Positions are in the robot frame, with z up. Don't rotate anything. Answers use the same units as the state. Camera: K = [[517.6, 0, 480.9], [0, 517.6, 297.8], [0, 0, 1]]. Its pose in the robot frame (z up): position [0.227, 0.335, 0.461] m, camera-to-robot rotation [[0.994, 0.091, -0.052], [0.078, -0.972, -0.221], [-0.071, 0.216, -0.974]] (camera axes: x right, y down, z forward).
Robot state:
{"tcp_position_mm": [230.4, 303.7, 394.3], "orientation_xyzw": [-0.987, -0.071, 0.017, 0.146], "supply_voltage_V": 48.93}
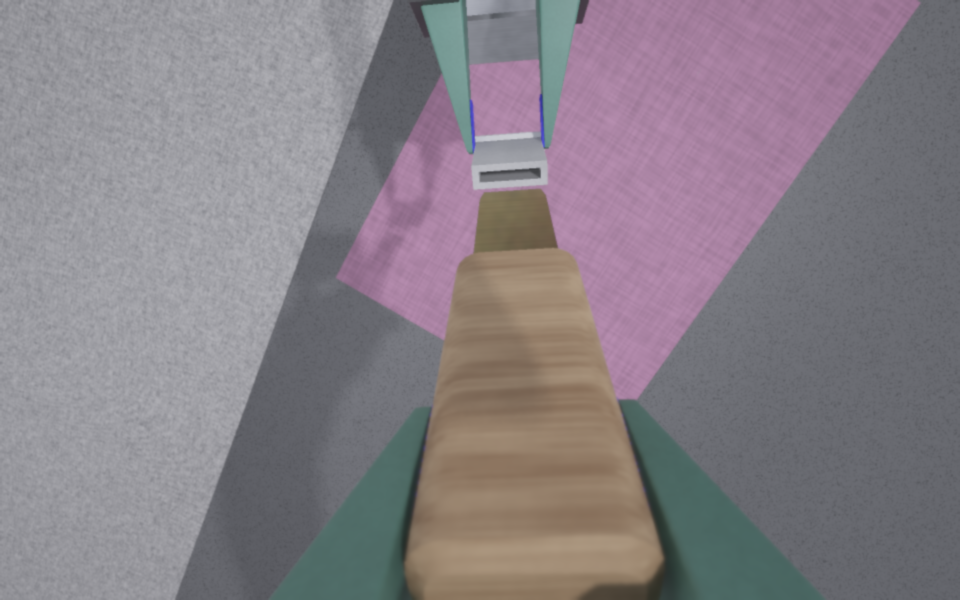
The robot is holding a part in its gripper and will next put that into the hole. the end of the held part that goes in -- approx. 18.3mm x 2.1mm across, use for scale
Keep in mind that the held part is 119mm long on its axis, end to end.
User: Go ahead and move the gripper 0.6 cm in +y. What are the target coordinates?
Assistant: [230.4, 309.7, 394.3]
